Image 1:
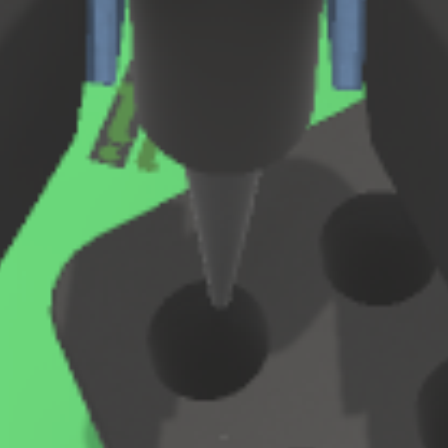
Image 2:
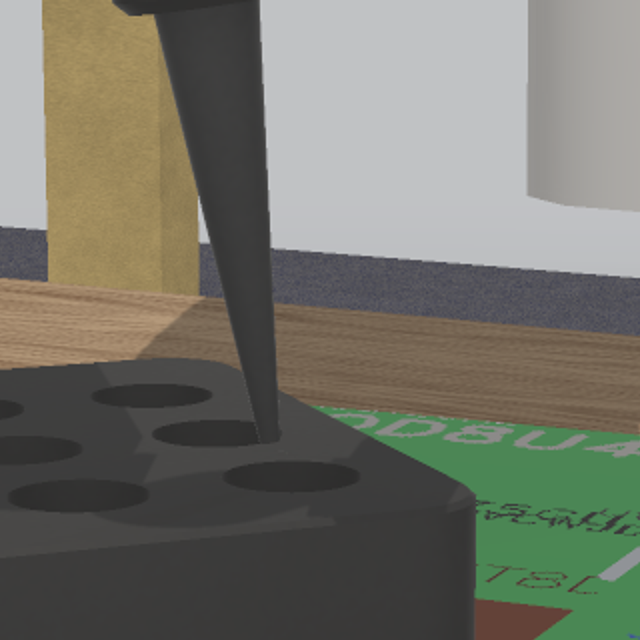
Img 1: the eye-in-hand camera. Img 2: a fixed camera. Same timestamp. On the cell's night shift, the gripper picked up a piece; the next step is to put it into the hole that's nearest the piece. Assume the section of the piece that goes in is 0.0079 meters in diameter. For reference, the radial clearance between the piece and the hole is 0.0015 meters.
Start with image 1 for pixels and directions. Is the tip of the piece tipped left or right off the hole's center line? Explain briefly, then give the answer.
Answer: Tip at (220, 299)
30 mm back along its center line: (223, 120)
If it were straight, that would be at (169, 120)
The difference has a component of 51.9 px right
At about 13.18 px/mm, that's 51.9 / 13.18 = 3.9 mm
Its back end leans asin(3.9 / 30) = 7° that way, so its tip points left
Final answer: Left

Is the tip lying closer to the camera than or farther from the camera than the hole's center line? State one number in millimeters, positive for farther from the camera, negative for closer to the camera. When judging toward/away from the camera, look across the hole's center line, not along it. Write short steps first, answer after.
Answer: Image 1: tip at (220, 299), hole at (208, 339)
Image 2: tip at (270, 441), hole at (291, 476)
Let g be the gap along the axis, d the offset away from image 1's camera, and s the offset to the right in image 1
s ≈ 1.9 mm
In image 1 it looks 2.7 mm out along the axis: 0.43 g + 0.9 d - 0.01 s = 2.7
In image 2 it looks 2.7 mm out along the axis: 0.97 g - 0.22 d - 0.04 s = 2.7
Solving: g = 3.2 mm, d = 1.5 mm
Final answer: +1.5

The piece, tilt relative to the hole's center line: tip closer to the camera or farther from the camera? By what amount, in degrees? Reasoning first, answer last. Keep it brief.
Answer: Tip at (220, 299)
30 mm back along its center line: (223, 120)
If it were straight, that would be at (169, 120)
The difference has a component of 14.4 px closer to the camera
At about 11.63 px/mm, that's 14.4 / 11.63 = 1.2 mm
Its back end leans asin(1.2 / 30) = 2° that way, so its tip points farther from the camera
Final answer: Farther, 2 degrees

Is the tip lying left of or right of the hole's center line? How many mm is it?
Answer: Right, 1.9 mm
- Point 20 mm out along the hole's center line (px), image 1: (175, 229)
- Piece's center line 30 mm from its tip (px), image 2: (212, 46)
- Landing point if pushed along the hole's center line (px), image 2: (270, 481)
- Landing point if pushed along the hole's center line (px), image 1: (224, 315)

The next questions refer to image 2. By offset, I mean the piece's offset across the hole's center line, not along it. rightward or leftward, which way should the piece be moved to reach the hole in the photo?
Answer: rightward

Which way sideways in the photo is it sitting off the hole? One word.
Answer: left
